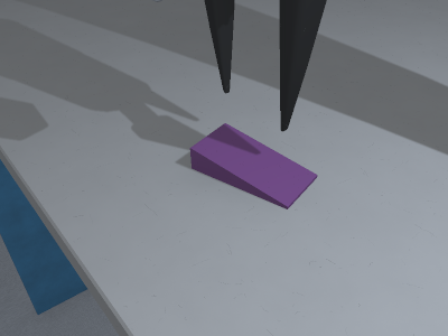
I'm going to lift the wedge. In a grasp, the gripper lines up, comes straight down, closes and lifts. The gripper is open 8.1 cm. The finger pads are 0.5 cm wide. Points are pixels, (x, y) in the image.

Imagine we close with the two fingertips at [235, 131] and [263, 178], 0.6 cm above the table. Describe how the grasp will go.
A finger hits the wedge on the way in.
